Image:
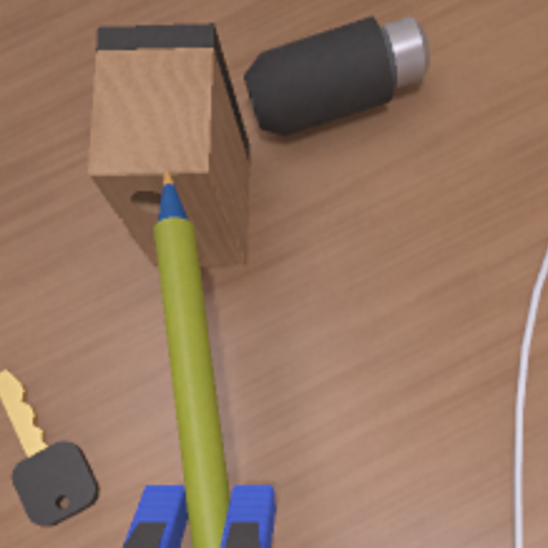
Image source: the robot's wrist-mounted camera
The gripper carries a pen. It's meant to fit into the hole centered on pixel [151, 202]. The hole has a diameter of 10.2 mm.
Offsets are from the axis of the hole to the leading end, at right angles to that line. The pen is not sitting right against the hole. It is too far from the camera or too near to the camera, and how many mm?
Too near to the camera, by 14 mm.
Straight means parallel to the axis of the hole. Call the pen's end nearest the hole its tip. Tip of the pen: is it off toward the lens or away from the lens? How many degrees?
Away from the lens, 3°
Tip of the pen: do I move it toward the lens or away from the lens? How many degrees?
Toward the lens, 3°
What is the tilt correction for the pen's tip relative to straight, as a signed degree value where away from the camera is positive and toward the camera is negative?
-3°
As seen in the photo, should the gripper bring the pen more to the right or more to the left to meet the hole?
It should bring it more to the left.
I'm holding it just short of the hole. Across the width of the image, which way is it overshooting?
To the right.
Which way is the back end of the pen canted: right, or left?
It's canted right.
